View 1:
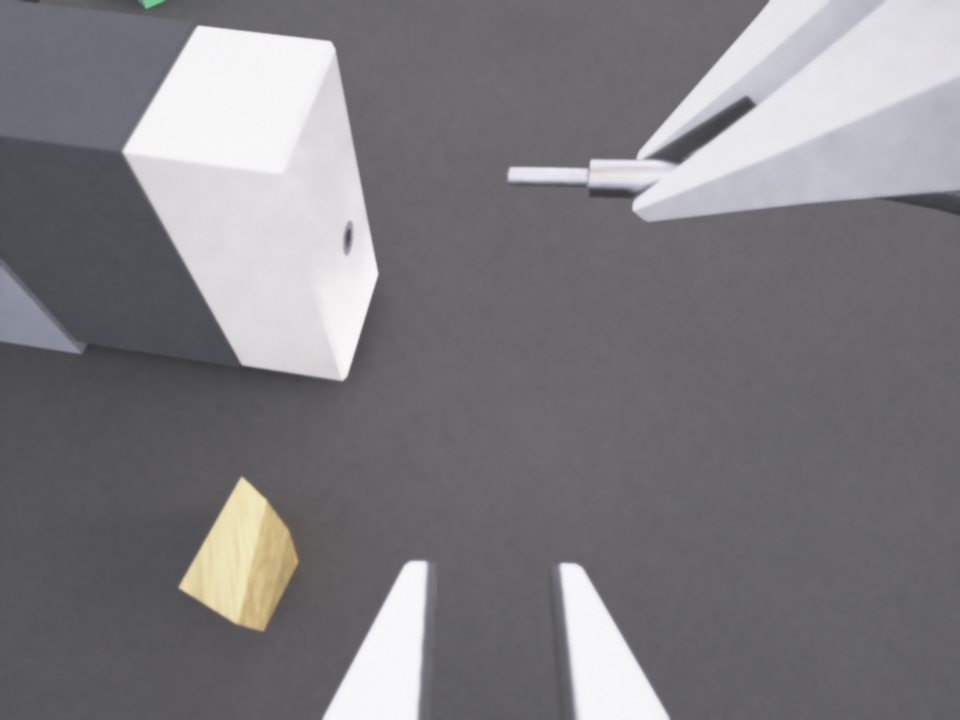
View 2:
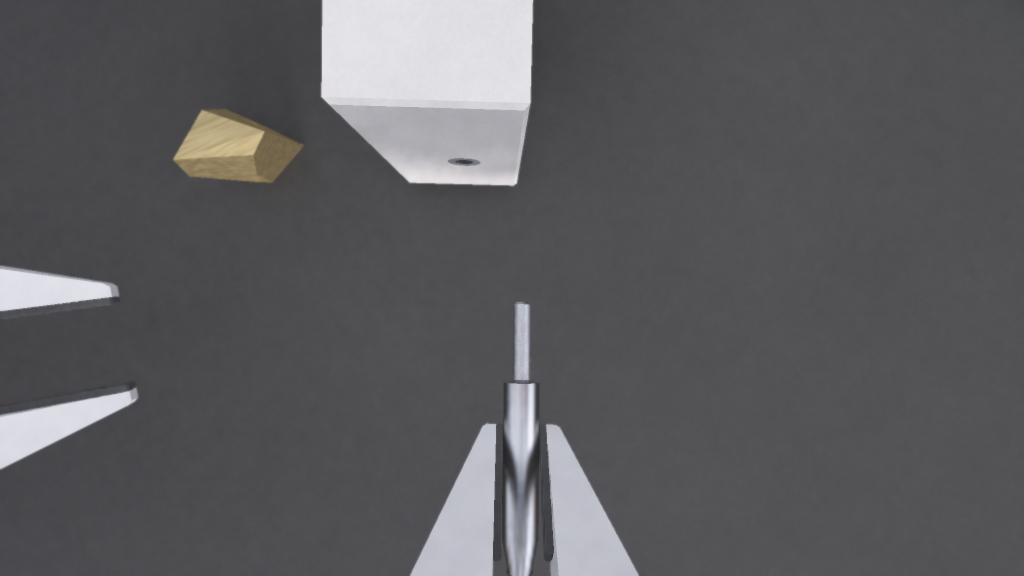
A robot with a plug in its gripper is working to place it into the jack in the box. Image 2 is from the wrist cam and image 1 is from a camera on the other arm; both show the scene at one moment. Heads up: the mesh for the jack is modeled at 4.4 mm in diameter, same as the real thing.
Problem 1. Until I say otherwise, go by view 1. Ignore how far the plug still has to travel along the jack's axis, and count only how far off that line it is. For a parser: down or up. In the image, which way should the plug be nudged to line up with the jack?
down
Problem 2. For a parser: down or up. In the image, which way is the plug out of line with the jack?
up
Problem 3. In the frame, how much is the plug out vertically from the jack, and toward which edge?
18.1 mm, toward the top edge
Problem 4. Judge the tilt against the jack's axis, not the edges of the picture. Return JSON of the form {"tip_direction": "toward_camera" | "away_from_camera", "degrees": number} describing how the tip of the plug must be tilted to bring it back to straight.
{"tip_direction": "toward_camera", "degrees": 6}
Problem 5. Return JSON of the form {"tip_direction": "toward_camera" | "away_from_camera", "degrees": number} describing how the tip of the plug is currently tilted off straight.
{"tip_direction": "away_from_camera", "degrees": 6}
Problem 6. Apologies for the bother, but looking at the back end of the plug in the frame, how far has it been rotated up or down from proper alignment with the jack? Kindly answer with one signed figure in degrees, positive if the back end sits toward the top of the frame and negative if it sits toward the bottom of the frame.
+6°
